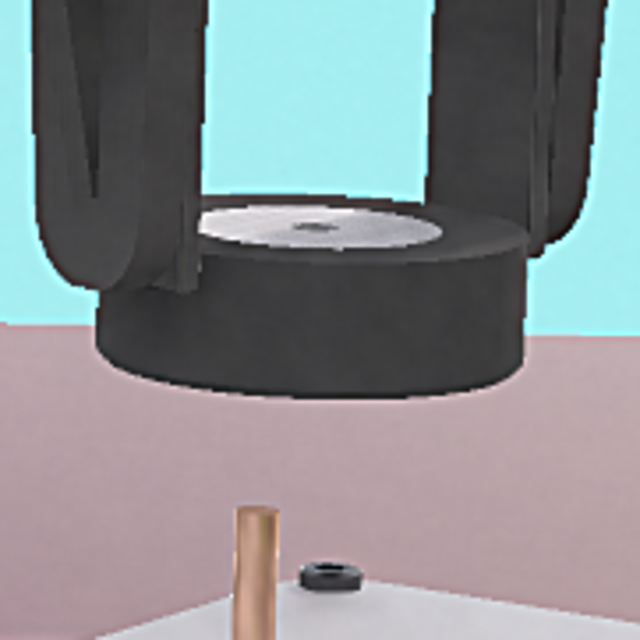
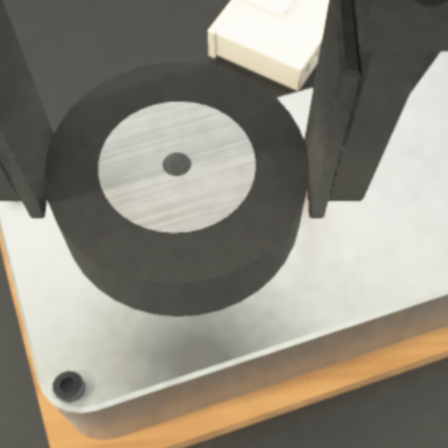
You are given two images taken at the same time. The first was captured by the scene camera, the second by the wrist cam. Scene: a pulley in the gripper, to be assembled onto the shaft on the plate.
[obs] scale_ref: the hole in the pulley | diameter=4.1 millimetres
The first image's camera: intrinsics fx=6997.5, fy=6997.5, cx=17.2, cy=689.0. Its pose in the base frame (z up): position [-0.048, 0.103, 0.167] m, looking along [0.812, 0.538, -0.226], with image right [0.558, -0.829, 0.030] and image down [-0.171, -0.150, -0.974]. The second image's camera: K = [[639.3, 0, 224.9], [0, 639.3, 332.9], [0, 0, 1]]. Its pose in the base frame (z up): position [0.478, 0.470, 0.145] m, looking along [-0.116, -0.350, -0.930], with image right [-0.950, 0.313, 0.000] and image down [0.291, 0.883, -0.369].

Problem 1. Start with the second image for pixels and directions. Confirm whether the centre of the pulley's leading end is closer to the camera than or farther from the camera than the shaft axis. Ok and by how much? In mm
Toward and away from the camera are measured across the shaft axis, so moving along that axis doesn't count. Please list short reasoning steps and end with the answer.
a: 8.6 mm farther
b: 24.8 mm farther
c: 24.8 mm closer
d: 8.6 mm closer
The second image: lower end at (182, 210), shaft at (323, 121)
The first image: lower end at (308, 361), shaft at (258, 510)
Let g be the gap along the axis, d the offset away from the second image's camera, and s the offset to the right in the second image
s ≈ -22.6 mm
In the second image it looks -16.8 mm out along the axis: 0.65 g + 0.75 d + 0.11 s = -16.8
In the first image it looks 13.1 mm out along the axis: 0.98 g - 0.16 d - 0.12 s = 13.1
Solving: g = 6.6 mm, d = -24.8 mm
Final answer: c
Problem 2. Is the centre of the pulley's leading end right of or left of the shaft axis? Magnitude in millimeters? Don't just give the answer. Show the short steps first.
Lower end at (182, 210), shaft at (323, 121)
Gap along the axis ≈ 6.6 mm
Pushed straight on, it lands at (184, 231)
Its miss has a component of 129.6 px left
Scale that way ≈ 5.73 px/mm
Offset = 129.6 / 5.73 = 22.6 mm
Final answer: left, 22.6 mm
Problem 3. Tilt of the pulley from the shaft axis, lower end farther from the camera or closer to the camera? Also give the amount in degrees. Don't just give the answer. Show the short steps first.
If it were straight, the pulley would be seen about 33° from end-on
It's seen about 33° from end-on
Its tail end leans 33 - 33 = 0°
Final answer: 0 deg
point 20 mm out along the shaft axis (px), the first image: (267, 271)
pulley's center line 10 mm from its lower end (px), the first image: (313, 248)
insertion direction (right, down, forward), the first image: [-0.03, 0.97, 0.23]
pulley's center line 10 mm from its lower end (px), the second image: (177, 172)
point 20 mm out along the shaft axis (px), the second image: (341, 32)
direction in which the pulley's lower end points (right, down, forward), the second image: [0.00, 0.37, 0.93]
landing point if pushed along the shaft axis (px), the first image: (305, 435)
